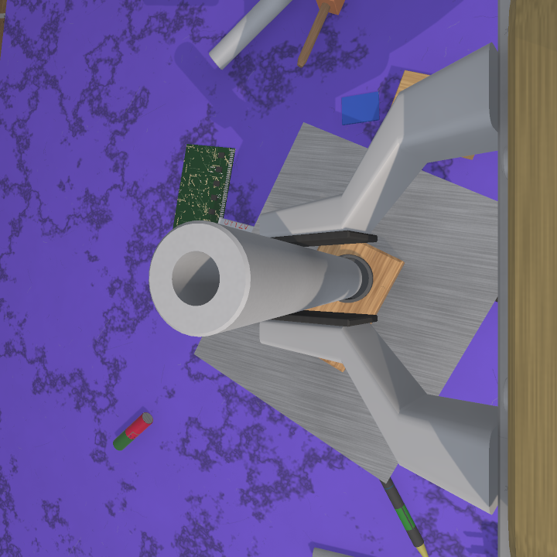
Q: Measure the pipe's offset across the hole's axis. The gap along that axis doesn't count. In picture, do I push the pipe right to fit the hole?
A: No
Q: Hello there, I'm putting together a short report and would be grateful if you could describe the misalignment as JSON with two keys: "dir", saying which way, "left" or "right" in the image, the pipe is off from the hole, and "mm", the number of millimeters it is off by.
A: {"dir": "right", "mm": 1.0}
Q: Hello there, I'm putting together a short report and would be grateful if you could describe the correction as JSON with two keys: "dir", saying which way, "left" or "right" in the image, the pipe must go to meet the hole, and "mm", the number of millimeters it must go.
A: {"dir": "left", "mm": 1.0}
